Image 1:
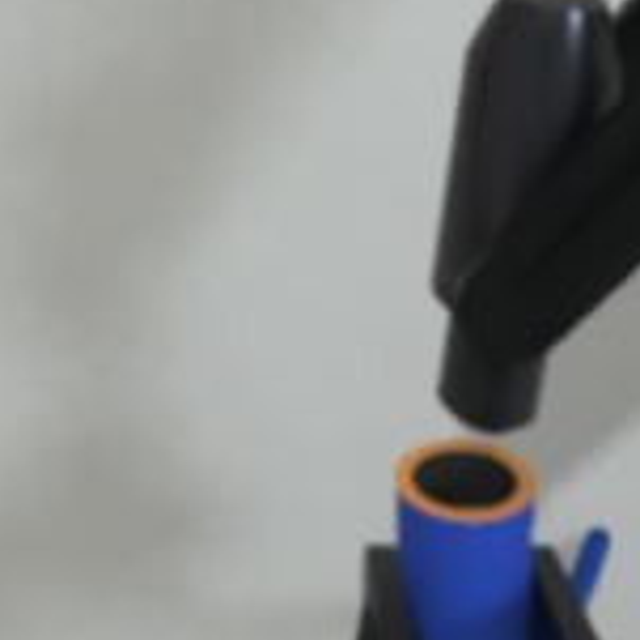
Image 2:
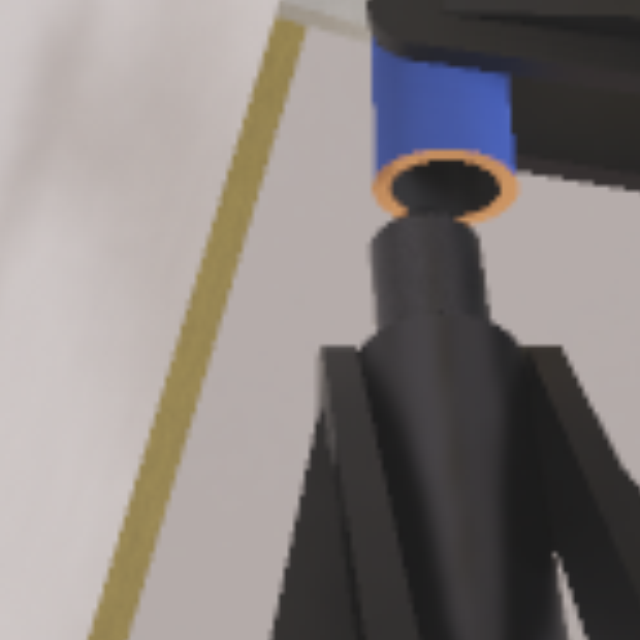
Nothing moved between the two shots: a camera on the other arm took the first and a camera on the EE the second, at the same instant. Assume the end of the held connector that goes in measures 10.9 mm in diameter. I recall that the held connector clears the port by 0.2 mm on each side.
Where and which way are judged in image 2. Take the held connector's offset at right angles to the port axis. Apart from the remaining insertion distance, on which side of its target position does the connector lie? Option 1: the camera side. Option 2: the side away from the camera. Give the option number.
1

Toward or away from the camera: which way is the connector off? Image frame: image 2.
Toward the camera

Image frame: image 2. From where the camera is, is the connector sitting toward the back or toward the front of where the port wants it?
front

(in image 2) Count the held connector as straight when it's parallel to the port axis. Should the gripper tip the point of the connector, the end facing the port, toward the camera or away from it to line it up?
Toward the camera

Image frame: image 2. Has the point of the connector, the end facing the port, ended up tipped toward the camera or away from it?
Away from it

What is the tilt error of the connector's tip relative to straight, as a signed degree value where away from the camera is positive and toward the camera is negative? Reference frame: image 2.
+7°

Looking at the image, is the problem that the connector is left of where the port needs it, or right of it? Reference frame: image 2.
It's left of it.

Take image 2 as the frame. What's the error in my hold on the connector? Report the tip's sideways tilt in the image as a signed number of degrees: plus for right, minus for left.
-4°

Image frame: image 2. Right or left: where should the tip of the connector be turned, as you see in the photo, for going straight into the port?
right

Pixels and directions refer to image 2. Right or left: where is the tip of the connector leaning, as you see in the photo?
left
